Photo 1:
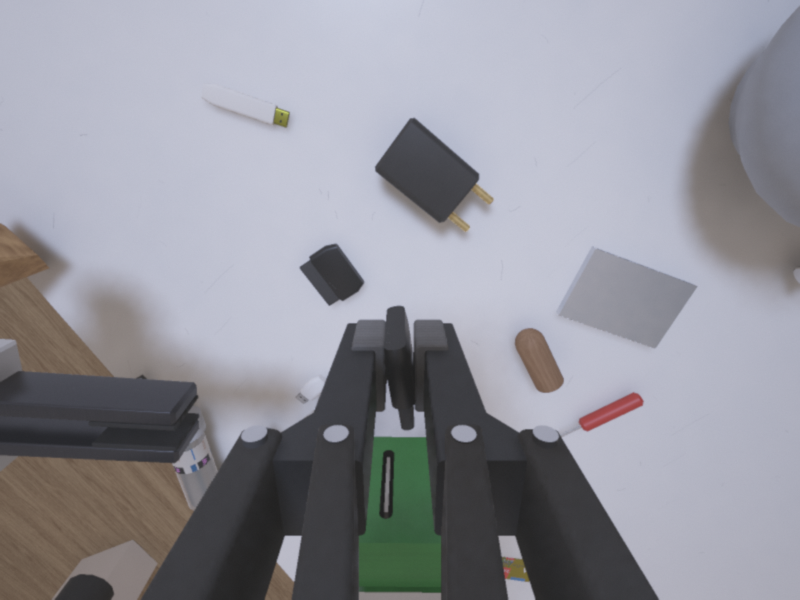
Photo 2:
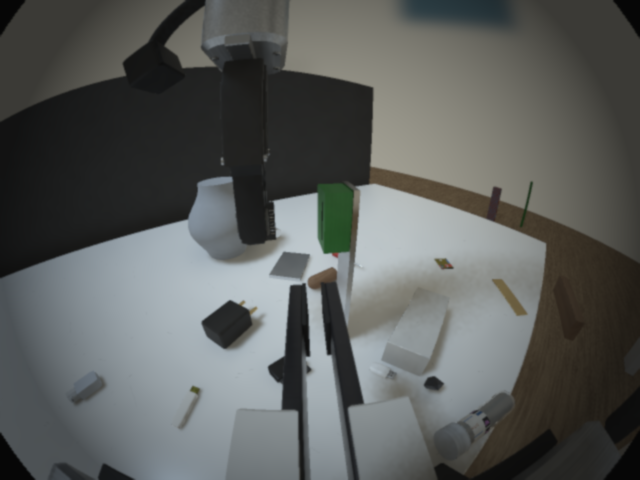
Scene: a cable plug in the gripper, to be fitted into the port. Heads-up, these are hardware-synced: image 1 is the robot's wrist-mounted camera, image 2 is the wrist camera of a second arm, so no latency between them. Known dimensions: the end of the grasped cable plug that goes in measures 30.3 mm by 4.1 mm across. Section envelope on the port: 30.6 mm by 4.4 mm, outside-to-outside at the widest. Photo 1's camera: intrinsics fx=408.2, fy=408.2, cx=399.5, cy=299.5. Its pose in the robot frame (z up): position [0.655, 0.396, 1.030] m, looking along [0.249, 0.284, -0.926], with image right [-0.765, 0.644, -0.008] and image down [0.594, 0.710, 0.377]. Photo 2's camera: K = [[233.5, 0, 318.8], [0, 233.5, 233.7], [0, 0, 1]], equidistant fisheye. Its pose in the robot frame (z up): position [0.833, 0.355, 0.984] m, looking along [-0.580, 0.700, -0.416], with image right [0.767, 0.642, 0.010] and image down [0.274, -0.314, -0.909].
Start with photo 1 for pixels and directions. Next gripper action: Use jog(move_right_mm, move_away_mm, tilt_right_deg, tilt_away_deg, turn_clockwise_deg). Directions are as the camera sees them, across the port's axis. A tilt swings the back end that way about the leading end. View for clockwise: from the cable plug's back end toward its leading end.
jog(-6.8, 0.0, 8, 0, 0)
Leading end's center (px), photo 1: (407, 399)
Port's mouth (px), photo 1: (387, 481)
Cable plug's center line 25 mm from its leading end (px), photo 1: (396, 330)
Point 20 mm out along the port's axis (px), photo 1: (386, 435)
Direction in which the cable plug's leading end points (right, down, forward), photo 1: [0.14, 0.91, 0.38]
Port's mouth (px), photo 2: (322, 221)
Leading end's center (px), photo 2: (274, 221)
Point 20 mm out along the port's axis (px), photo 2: (295, 223)
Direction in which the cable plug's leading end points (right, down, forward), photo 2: [0.95, -0.11, 0.29]
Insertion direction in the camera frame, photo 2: [0.98, -0.06, 0.16]
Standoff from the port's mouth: 34.7 mm
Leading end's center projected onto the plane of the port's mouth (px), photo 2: (320, 218)
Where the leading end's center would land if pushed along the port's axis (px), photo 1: (406, 480)
